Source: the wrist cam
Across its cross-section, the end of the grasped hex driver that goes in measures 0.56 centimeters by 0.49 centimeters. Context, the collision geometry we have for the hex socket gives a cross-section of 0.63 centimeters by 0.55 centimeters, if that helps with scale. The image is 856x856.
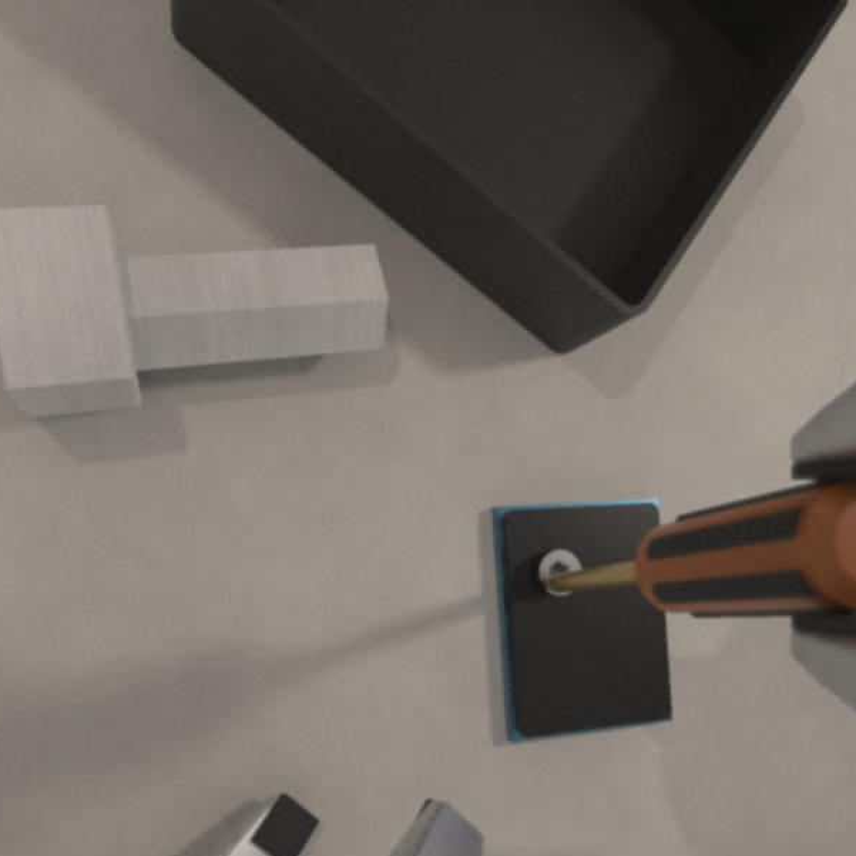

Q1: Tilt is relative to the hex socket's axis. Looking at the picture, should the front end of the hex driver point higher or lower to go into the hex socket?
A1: higher
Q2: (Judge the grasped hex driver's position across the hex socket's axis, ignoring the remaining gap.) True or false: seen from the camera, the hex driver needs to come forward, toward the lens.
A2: False
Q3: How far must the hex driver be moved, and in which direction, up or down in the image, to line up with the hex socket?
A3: 3 mm up
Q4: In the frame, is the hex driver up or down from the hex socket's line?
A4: It's down from the line in the frame.
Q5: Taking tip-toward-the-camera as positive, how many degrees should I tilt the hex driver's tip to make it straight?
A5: 3.5 degrees
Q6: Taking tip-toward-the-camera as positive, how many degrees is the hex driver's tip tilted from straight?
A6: -3.5 degrees
